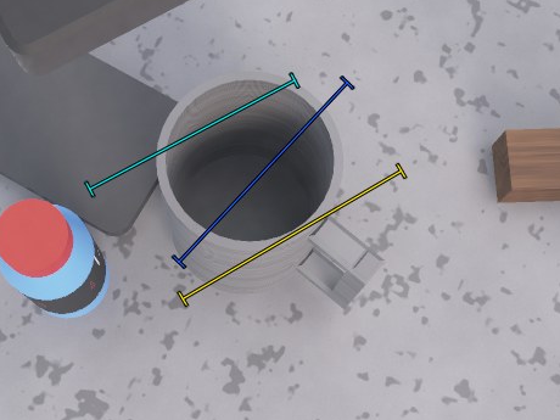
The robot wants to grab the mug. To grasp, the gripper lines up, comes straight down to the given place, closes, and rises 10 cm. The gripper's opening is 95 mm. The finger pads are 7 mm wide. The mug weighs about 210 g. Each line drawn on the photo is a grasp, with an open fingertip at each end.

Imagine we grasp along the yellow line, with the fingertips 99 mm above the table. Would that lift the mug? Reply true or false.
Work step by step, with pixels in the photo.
Open fingertips: (182, 298) and (401, 171)
Way in: clear.
The fingers overlap it by 3 mm from their tips.
They meet a corner or a slope.
That's too steep for friction to hold.
Answer: false
